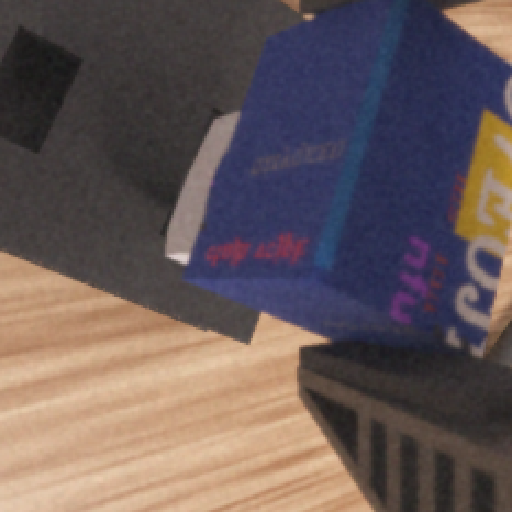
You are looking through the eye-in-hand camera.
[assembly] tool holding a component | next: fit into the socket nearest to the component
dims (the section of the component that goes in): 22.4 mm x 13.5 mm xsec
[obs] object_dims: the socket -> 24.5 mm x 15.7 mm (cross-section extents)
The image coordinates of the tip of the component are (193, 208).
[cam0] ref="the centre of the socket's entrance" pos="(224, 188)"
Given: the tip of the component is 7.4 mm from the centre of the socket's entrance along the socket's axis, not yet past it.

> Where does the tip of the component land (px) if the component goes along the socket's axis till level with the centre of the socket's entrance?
(176, 208)
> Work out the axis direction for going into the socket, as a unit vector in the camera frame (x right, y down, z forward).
[-0.55, 0.02, 0.84]
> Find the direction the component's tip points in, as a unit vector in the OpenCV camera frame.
[-0.60, 0.10, 0.79]
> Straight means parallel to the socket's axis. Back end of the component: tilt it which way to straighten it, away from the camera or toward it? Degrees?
Toward the camera, 4°
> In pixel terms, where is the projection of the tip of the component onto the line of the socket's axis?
(243, 187)
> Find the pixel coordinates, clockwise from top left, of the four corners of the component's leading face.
(188, 173), (218, 188), (199, 243), (167, 229)
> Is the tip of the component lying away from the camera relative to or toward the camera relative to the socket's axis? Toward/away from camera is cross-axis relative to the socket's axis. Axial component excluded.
toward
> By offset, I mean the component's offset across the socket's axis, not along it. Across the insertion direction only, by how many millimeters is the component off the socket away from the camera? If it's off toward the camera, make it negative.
-9 mm
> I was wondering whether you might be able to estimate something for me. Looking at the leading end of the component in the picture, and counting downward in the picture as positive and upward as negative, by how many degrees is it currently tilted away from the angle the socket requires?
+4°
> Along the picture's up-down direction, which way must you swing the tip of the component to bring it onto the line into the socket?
Upward
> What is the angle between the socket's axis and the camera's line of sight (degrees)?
26°
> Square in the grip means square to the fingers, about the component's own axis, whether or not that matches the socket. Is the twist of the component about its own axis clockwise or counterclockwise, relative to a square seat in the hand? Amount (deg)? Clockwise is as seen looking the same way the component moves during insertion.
clockwise, 25°
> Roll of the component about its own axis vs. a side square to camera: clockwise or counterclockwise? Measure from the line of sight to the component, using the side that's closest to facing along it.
clockwise
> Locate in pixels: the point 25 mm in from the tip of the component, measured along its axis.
(277, 195)
